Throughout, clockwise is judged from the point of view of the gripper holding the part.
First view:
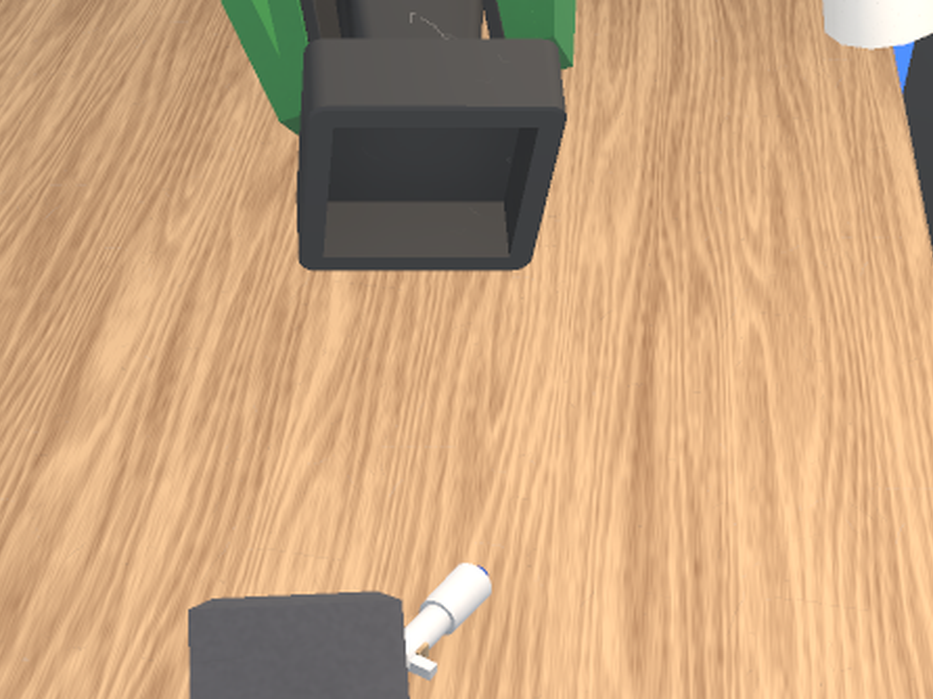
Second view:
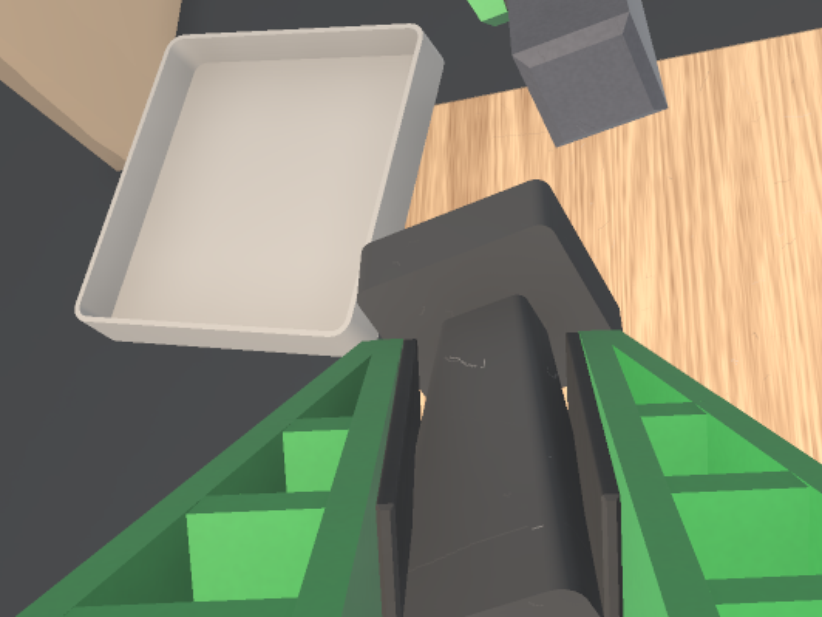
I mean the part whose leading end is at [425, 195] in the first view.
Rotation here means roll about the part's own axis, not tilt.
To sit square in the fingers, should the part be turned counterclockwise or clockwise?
Clockwise
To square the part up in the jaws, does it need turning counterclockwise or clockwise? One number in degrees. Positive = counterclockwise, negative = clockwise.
-24
